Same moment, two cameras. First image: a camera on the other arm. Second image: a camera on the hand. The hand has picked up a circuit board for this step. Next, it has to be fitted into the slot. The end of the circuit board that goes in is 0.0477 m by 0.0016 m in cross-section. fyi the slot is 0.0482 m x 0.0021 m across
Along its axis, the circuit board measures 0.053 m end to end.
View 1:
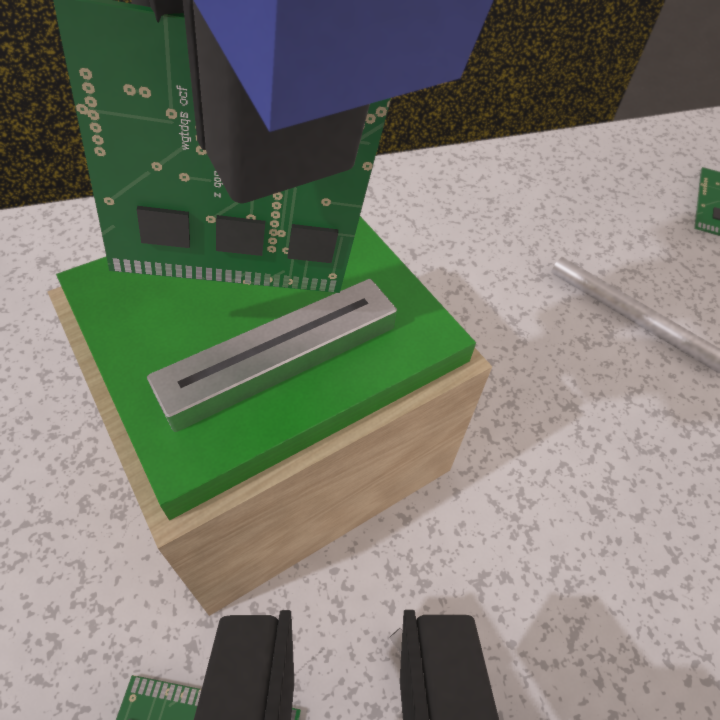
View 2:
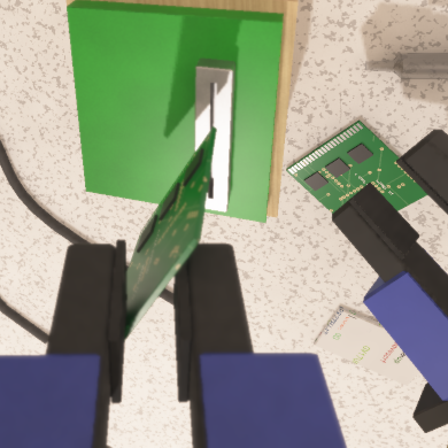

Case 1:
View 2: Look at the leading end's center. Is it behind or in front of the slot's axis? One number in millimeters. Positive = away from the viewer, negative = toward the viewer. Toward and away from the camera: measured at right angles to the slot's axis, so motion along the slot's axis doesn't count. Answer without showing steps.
7.9
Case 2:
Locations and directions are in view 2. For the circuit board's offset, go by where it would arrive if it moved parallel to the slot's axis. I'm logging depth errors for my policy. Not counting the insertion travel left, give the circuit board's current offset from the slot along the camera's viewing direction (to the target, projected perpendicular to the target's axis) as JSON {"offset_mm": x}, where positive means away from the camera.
{"offset_mm": 7.9}
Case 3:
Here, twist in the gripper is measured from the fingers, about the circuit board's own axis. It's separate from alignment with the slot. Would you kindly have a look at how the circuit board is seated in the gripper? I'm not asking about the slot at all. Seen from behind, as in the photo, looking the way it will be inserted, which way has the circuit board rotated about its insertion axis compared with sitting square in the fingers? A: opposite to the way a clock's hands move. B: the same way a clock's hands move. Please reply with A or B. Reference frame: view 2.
B
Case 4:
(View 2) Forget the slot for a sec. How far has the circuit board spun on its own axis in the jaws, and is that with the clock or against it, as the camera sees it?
29.0 degrees with the clock
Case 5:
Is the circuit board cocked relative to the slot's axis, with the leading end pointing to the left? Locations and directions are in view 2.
Yes
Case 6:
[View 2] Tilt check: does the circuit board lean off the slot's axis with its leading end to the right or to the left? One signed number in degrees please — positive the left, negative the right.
2.7
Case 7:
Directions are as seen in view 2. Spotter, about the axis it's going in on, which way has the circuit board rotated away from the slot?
Clockwise
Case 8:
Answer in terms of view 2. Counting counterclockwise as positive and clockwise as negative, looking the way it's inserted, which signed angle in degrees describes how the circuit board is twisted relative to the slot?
-29.1°
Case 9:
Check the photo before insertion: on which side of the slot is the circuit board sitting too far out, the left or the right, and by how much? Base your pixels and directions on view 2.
The left, 7.3 mm
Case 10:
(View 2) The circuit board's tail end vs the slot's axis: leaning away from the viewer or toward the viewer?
Toward
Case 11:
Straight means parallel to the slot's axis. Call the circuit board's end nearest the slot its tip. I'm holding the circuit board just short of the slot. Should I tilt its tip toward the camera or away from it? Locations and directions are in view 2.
Toward the camera.
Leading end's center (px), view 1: [229, 280]
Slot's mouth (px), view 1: [278, 340]
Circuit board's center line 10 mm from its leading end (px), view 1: [230, 246]
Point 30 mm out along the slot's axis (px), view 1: [267, 243]
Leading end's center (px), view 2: [177, 181]
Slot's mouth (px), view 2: [212, 144]
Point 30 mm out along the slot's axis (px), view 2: [195, 204]
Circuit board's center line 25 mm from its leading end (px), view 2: [164, 231]
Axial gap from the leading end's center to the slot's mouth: 14.8 mm
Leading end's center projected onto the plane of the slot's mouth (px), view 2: [186, 154]
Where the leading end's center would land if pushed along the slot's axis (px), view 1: [238, 324]
